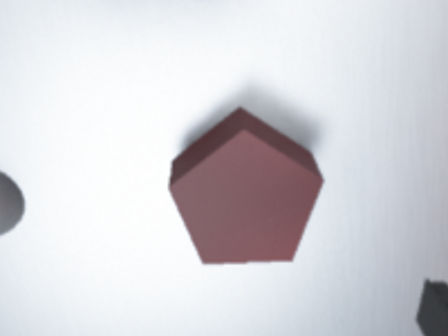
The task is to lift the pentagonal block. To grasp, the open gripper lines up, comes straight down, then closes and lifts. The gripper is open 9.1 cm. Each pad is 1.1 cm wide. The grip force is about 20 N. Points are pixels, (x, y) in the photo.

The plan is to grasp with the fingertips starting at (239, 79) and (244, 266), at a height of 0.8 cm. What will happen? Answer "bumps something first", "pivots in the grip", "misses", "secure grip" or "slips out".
secure grip
